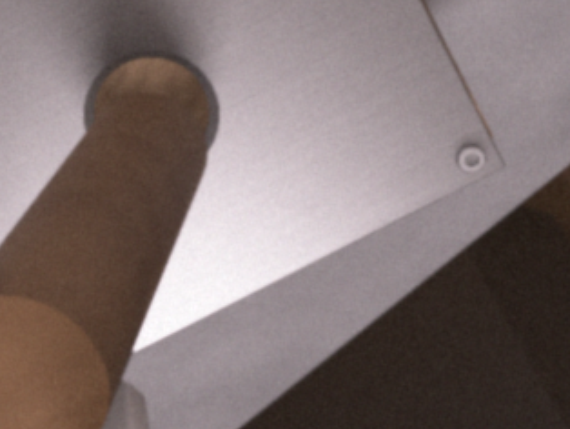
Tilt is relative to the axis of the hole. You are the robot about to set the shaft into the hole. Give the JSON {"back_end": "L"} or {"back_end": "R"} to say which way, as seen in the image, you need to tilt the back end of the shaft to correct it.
{"back_end": "R"}

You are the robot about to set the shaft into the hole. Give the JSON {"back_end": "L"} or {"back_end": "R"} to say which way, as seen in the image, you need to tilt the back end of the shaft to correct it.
{"back_end": "R"}

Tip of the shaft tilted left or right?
Right

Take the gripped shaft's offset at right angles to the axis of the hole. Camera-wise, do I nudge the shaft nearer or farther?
nearer

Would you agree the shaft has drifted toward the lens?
No
